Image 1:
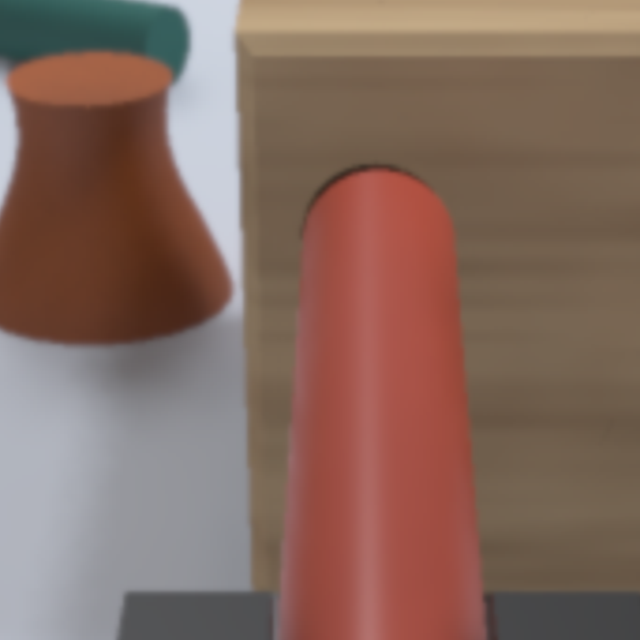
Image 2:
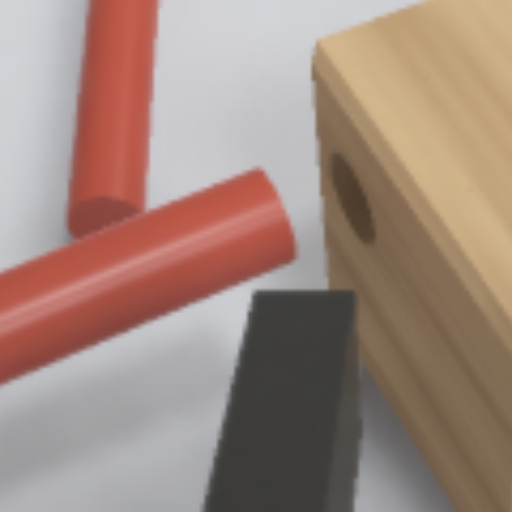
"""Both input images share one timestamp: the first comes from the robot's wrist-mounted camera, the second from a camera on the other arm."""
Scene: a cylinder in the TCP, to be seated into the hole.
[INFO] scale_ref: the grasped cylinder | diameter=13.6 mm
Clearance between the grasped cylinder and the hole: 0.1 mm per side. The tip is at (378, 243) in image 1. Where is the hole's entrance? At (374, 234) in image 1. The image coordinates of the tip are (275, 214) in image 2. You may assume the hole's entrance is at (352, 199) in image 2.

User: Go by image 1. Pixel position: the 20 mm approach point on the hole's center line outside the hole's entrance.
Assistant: (375, 320)

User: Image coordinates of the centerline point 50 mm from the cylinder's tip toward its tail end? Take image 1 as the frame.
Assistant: (380, 507)

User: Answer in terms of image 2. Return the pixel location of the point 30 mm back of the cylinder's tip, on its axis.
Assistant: (66, 301)

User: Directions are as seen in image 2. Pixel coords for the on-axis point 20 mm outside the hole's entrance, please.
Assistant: (218, 254)

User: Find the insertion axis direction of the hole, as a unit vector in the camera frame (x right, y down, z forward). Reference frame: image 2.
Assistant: [0.87, -0.39, 0.30]

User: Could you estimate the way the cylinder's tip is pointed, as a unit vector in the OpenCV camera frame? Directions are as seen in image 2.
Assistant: [0.87, -0.39, 0.30]

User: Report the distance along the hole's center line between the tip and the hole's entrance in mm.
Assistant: 11 mm

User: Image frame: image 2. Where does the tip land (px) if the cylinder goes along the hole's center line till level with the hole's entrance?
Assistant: (352, 183)

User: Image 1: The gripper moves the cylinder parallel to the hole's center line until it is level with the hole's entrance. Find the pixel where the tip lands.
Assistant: (378, 197)

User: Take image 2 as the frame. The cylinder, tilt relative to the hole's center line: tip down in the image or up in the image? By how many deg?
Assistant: 0.0°

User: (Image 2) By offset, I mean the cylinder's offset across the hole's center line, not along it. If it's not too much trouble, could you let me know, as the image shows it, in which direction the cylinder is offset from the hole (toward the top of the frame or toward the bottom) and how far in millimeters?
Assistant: Toward the top of the frame, 2 mm

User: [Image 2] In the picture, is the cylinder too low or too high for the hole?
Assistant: It's too high in the picture.

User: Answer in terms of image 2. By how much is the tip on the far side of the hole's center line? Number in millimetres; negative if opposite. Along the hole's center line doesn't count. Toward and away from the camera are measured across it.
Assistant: -3

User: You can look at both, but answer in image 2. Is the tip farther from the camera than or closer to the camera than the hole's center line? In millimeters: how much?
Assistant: Closer, 3 mm

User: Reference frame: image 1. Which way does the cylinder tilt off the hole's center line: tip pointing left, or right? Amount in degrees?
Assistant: 0.0°
